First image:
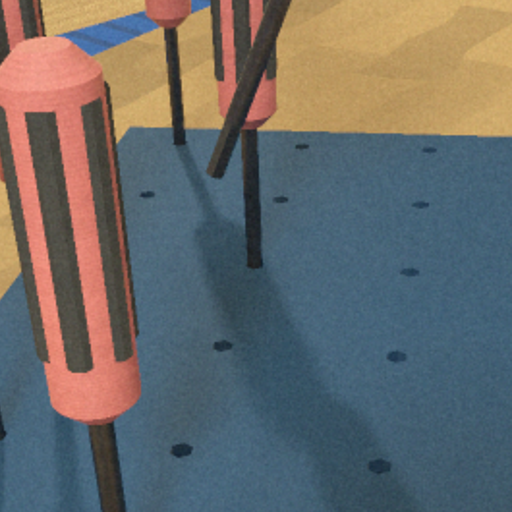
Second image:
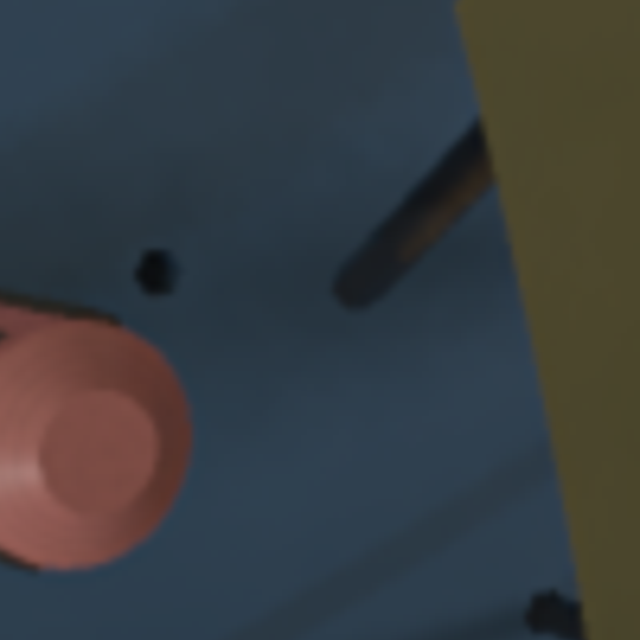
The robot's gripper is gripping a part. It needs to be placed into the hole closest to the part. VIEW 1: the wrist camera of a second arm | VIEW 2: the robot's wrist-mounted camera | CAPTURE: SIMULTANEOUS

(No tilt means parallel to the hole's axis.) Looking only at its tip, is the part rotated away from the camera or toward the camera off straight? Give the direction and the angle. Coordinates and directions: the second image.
Away from the camera, 9°
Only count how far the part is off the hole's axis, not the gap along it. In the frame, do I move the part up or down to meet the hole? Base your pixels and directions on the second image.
down
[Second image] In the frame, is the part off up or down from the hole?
up
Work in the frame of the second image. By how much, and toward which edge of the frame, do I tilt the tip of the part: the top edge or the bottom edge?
21° toward the top edge
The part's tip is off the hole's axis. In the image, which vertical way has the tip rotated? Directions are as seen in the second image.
Down
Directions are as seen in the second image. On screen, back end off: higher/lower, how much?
Higher, 21°
